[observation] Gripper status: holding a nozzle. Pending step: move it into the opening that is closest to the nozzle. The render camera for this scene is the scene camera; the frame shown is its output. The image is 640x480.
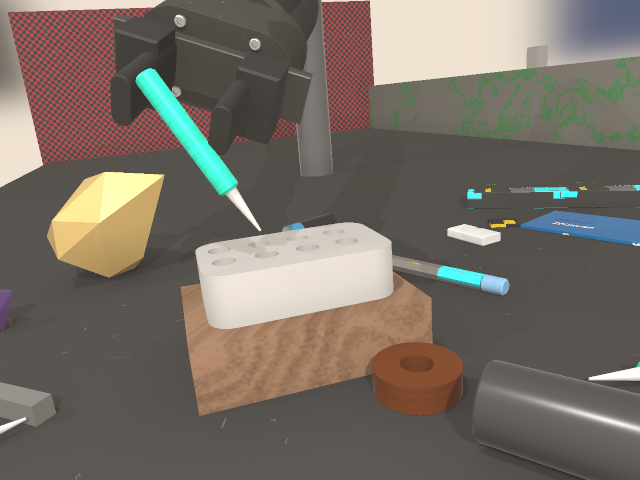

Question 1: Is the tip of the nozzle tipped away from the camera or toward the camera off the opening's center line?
toward
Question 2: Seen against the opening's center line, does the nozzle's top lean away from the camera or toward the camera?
away
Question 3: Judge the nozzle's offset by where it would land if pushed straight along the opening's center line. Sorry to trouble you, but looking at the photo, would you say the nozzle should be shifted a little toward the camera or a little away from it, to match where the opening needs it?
away
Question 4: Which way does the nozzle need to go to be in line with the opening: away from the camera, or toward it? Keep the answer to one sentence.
It needs to go away from the camera.
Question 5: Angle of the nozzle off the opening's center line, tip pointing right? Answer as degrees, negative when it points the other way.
+30
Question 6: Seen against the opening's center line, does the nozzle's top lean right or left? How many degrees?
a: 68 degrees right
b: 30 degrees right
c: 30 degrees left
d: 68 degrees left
c
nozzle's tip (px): (260, 230)
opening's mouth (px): (266, 254)
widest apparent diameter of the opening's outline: 24 px
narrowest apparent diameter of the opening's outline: 7 px
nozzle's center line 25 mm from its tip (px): (222, 180)
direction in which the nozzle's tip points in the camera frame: [0.58, 0.80, 0.18]
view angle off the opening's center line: 73 degrees
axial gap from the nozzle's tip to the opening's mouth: 12.0 mm
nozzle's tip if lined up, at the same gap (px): (263, 227)
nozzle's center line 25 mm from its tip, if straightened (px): (253, 169)
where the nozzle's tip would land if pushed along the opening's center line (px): (263, 258)
